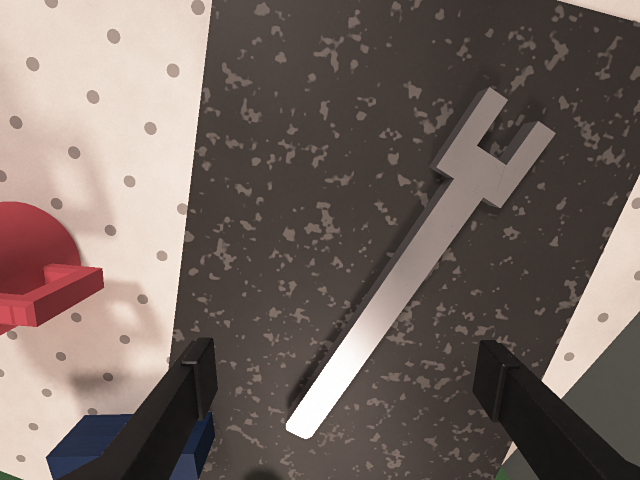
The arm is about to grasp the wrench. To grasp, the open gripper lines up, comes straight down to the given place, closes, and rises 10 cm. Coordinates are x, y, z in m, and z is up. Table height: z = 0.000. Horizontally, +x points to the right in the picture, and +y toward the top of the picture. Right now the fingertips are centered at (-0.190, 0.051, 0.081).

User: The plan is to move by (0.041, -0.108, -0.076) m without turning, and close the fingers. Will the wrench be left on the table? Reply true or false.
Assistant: true
